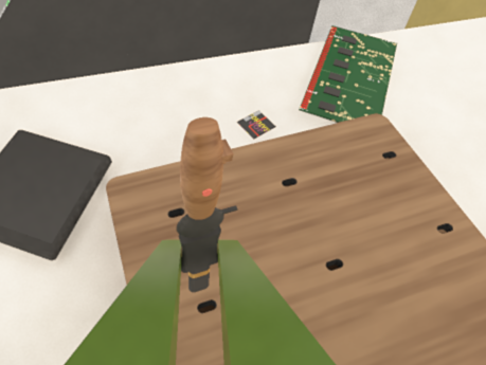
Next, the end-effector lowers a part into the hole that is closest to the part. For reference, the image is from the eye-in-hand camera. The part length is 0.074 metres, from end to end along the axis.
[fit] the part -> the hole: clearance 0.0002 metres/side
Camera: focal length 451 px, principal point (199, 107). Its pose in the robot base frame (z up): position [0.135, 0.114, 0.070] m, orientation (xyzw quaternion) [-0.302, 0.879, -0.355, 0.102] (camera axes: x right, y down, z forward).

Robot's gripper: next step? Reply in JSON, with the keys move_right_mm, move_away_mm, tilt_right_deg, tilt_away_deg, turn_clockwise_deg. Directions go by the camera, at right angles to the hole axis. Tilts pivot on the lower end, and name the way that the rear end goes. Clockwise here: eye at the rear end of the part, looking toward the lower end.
{"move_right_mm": 3.6, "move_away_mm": 1.9, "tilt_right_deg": 2, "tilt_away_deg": -5, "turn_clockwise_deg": 1}

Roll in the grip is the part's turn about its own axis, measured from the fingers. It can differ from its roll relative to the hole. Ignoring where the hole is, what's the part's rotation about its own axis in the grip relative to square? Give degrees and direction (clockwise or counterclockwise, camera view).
19° counterclockwise

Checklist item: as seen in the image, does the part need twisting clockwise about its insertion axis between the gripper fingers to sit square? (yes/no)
Yes

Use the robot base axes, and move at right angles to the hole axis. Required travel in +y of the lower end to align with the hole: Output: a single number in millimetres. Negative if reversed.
-3.5

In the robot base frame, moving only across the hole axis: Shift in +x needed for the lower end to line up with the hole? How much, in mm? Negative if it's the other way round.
-2.1

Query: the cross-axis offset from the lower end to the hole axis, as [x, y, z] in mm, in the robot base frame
[-2.1, -3.5, 0.0]

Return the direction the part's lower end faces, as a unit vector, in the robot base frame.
[-0.07, 0.06, -1.00]

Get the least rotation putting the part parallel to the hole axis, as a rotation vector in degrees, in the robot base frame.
[-3, -4, 0]

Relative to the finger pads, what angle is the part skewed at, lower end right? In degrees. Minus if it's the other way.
-1
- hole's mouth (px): (207, 306)
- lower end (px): (198, 286)
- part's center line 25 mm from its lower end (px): (199, 245)
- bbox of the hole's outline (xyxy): [197, 299, 216, 313]
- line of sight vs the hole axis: 20°
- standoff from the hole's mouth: 22.4 mm
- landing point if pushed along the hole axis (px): (196, 310)
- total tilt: 5°
